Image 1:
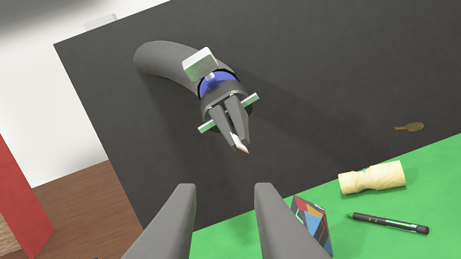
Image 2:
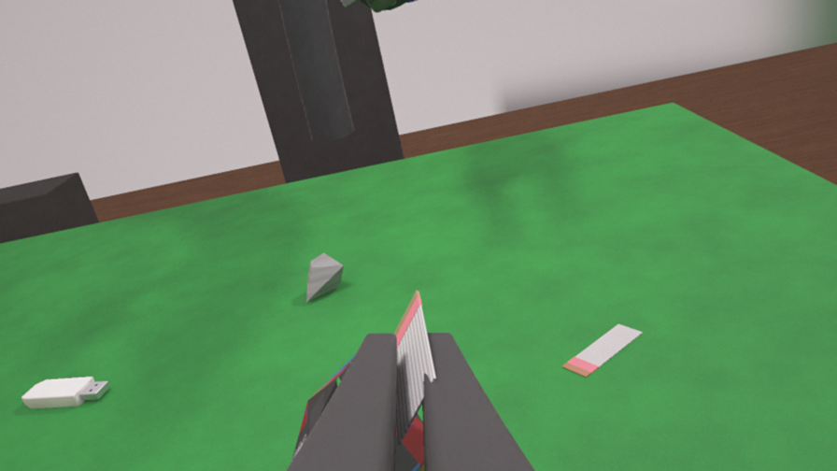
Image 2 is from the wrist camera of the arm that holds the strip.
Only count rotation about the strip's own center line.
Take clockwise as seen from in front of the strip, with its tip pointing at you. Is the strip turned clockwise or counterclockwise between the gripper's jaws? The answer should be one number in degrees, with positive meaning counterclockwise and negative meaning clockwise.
27
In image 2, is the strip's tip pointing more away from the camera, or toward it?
Away
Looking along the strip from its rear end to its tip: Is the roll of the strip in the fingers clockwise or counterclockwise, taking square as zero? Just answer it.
Clockwise
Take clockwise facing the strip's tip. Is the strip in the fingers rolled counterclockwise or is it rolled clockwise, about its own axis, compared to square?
Counterclockwise
